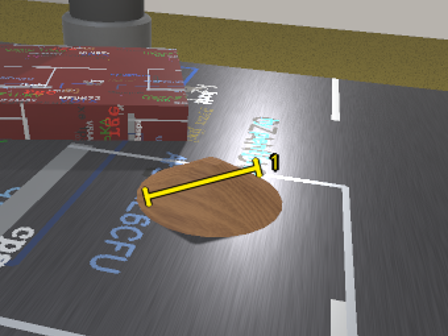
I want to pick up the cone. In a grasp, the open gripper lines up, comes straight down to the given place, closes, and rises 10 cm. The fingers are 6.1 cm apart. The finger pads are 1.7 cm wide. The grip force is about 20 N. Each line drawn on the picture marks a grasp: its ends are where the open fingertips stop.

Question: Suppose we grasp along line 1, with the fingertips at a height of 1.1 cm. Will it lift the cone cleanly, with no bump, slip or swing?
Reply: No.
